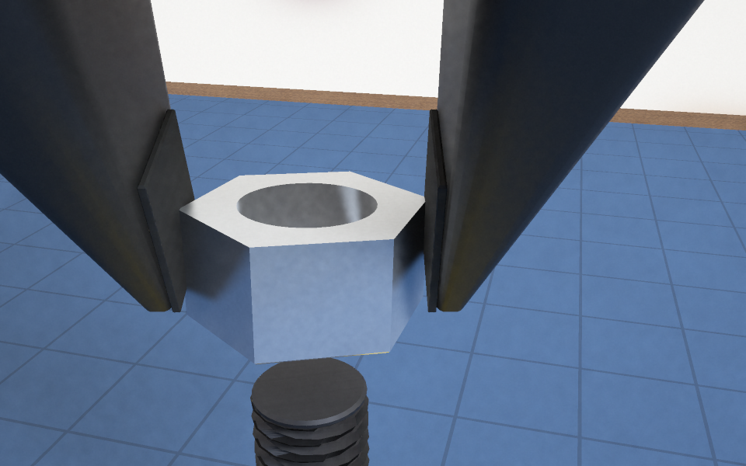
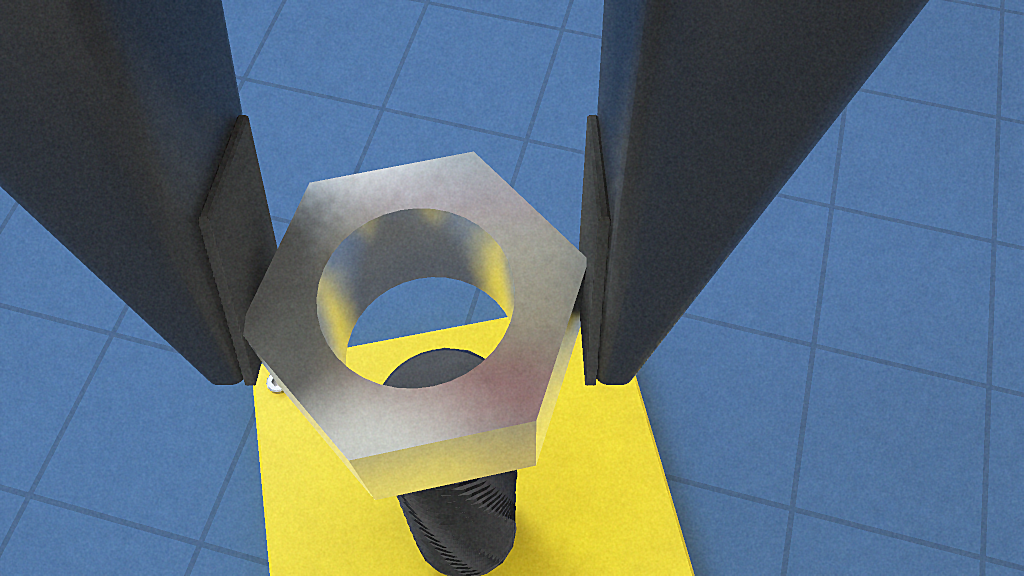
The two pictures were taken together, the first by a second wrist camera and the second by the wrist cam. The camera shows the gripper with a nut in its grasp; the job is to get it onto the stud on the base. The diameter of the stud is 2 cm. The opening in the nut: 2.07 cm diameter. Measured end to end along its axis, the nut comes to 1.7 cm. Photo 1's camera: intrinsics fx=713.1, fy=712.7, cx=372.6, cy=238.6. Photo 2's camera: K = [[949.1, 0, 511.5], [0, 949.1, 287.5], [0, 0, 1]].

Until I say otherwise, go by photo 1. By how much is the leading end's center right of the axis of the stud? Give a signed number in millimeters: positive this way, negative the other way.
+0.4

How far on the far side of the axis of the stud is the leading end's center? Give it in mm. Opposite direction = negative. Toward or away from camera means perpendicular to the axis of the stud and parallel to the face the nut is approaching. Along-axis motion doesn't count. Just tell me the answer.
-1.4

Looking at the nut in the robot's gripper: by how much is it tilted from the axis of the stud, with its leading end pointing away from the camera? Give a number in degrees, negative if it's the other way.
-2.4

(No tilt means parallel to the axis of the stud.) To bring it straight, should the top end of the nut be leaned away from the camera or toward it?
Lean it 2.4 degrees toward the camera.

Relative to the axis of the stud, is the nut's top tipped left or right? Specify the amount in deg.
1.5° right
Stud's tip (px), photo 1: (309, 386)
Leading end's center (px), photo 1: (308, 306)
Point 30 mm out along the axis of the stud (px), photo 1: (302, 219)
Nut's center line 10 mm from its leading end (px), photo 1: (308, 247)
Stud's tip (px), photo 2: (444, 411)
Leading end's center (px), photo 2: (431, 354)
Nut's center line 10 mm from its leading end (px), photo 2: (422, 321)
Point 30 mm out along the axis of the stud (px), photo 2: (426, 311)
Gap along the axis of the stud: 15.9 mm
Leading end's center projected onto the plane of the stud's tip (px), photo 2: (440, 402)
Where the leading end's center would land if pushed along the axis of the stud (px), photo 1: (312, 391)
